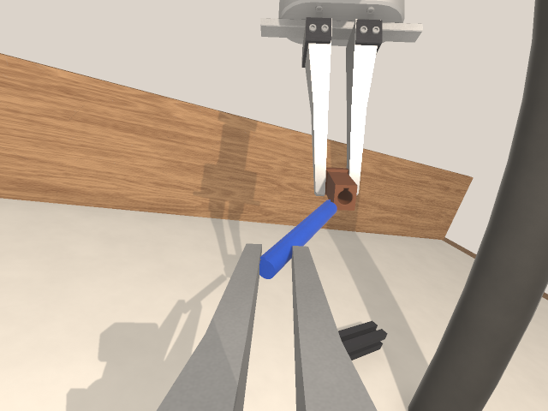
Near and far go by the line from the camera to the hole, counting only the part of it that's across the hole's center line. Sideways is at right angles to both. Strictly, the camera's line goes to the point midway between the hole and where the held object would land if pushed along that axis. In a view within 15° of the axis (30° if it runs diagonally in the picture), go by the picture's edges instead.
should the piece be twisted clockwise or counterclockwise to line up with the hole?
clockwise
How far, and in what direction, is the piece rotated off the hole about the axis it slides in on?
18 degrees counterclockwise
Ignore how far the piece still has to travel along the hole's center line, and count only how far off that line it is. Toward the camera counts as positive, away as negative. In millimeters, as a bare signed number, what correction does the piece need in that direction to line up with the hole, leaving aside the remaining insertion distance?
1.1
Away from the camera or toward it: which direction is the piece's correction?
Toward the camera.
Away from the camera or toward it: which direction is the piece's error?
Away from the camera.
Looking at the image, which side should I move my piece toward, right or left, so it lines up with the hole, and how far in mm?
Right, 10.1 mm
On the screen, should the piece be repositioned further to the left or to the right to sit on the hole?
It should be repositioned further to the right.
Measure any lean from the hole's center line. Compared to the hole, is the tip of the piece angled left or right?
Right.
